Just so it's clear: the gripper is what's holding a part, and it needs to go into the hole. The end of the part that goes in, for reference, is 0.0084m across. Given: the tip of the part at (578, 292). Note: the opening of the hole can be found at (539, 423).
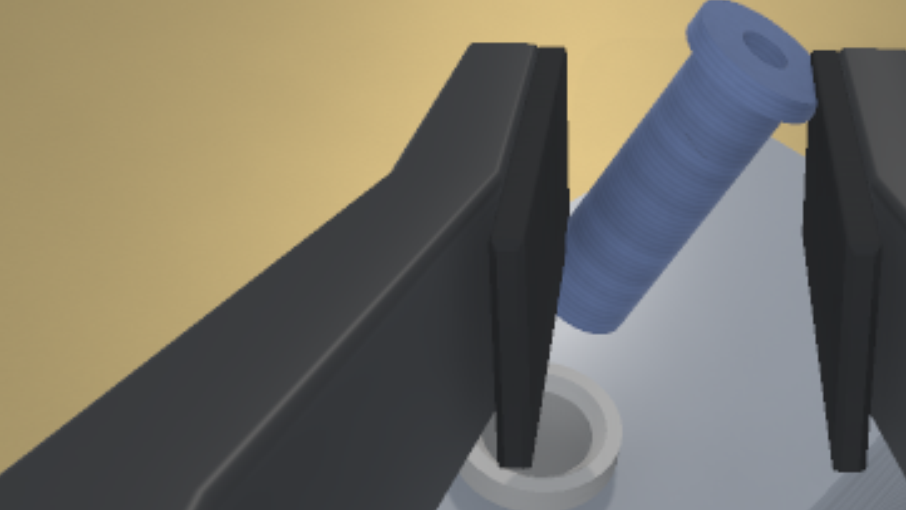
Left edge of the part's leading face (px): (533, 267)
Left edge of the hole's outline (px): (484, 412)
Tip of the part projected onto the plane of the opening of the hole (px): (560, 382)
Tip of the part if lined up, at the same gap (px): (557, 331)
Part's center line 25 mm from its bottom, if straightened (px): (635, 24)

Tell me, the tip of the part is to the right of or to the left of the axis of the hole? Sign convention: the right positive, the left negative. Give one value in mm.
1.0

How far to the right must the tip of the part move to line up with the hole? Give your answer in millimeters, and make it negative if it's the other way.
-1.0

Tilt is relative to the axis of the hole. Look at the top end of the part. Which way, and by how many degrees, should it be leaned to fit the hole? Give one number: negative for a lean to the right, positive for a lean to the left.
+21.8°

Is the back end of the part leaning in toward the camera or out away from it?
away

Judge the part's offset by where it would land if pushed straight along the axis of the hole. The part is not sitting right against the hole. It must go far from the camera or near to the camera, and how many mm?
Near to the camera, by 4.7 mm.

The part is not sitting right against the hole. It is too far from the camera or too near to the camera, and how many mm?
Too far from the camera, by 4.7 mm.
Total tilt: 22.1°
